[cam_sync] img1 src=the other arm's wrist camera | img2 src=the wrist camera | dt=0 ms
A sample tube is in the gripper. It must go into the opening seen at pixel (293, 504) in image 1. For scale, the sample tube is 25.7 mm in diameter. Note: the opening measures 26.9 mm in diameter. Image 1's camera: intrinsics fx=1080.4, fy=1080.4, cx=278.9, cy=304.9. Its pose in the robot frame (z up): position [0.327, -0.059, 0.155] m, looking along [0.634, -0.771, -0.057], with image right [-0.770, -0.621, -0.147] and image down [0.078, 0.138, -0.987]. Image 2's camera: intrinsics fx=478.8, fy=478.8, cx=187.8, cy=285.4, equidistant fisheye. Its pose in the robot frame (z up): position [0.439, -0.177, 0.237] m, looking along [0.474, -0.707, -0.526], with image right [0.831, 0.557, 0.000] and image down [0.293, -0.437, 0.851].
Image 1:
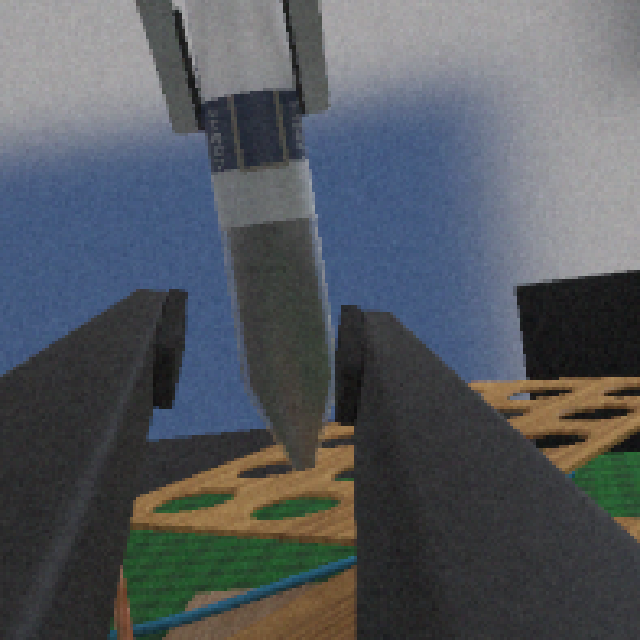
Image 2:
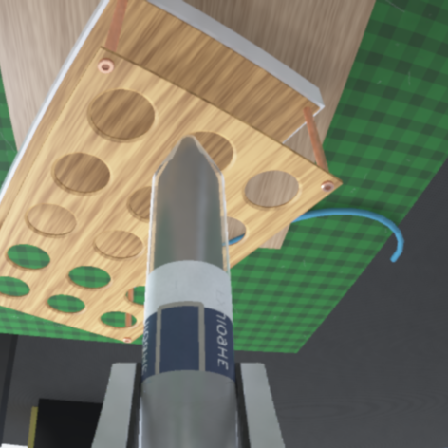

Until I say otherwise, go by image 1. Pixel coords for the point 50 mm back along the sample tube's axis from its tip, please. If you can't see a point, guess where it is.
[276, 283]

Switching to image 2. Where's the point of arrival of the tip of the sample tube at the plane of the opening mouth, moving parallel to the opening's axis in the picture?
[188, 117]

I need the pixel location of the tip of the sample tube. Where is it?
[188, 140]

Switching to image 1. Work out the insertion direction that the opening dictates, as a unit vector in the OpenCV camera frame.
[0.15, 0.99, 0.06]

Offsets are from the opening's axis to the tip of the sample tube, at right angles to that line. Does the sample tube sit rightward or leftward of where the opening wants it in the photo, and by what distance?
Rightward, 4 mm

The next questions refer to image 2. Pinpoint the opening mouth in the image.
[203, 155]

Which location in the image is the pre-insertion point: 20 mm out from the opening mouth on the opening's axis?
[204, 188]

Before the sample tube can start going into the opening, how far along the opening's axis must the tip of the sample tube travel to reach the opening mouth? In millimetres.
15 mm

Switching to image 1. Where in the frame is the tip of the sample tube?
[304, 467]

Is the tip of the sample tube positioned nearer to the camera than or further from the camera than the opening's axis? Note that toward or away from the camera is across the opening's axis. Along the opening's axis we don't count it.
nearer

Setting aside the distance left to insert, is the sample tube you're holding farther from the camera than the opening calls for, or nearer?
Nearer

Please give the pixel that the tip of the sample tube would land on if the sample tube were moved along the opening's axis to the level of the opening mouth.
[312, 521]

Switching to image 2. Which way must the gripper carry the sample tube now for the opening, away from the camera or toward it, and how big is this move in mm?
Away from the camera, 22 mm.
